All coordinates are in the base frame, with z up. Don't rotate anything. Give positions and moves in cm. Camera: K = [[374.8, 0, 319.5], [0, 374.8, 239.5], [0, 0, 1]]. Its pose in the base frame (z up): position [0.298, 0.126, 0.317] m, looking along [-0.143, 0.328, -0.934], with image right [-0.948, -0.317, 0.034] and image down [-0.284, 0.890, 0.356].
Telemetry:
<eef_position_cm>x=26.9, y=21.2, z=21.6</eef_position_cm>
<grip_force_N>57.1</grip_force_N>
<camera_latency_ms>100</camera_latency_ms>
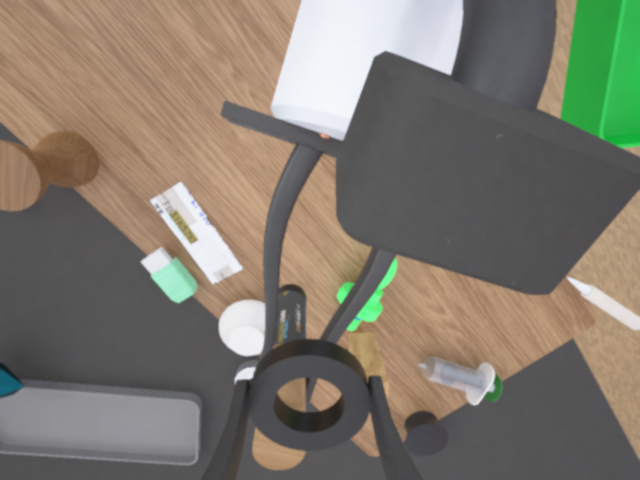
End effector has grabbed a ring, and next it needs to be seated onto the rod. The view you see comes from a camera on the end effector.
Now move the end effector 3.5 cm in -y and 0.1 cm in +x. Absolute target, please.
x=27.0, y=17.7, z=21.6

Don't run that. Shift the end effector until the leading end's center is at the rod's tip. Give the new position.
x=27.0, y=24.4, z=21.5
